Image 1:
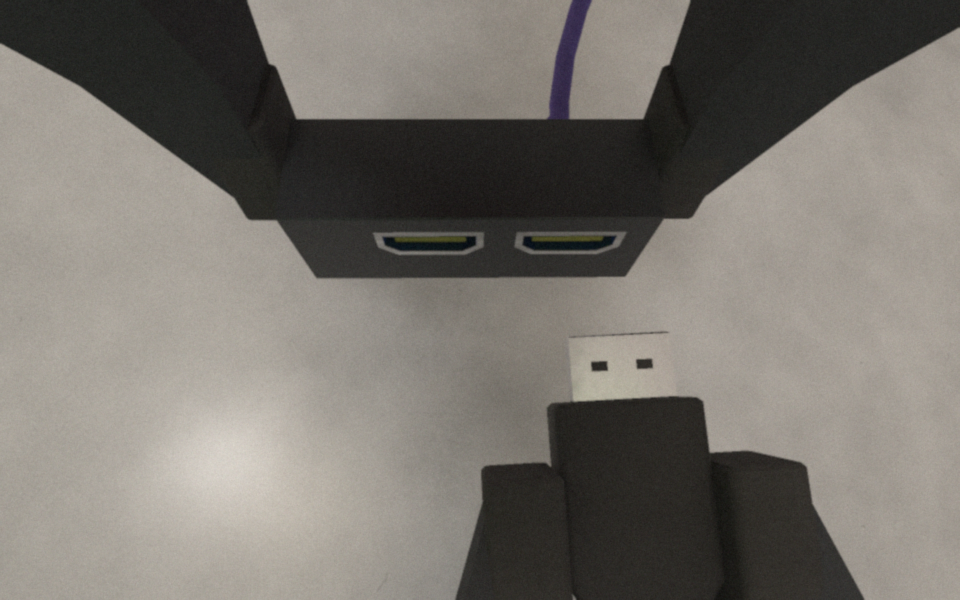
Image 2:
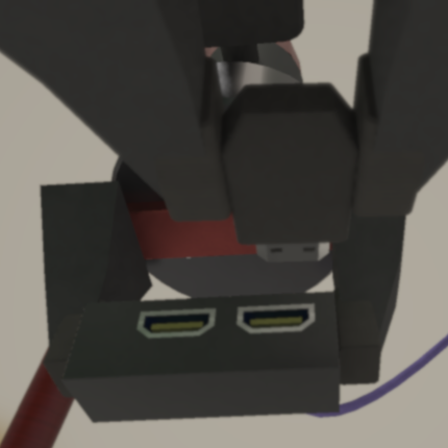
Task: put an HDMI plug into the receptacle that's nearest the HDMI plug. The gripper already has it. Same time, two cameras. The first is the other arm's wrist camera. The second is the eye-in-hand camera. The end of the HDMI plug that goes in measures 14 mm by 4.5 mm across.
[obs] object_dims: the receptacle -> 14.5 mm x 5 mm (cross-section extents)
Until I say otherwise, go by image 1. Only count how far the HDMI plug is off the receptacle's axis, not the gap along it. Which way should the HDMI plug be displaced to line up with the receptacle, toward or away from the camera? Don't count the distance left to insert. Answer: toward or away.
away
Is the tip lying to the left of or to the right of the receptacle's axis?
right
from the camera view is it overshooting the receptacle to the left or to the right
to the right
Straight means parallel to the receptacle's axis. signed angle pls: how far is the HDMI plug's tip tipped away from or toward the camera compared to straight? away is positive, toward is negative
-12°
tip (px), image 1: (614, 335)
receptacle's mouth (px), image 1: (567, 243)
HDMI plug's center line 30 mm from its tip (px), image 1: (636, 562)
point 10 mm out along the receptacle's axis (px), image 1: (572, 301)
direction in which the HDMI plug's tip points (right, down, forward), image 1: [-0.05, -0.98, 0.17]
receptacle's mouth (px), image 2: (275, 318)
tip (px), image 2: (292, 252)
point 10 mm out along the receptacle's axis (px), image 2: (271, 287)
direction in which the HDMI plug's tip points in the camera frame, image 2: [0.00, 0.46, 0.89]
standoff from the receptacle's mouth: 16.5 mm
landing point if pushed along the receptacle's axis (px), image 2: (297, 306)
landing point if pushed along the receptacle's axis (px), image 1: (602, 233)
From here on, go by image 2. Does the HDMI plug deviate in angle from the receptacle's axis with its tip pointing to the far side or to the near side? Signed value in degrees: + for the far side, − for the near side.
12
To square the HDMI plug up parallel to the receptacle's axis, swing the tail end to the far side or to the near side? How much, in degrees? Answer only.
far side, 12°
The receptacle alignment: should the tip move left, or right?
left
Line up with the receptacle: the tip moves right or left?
left
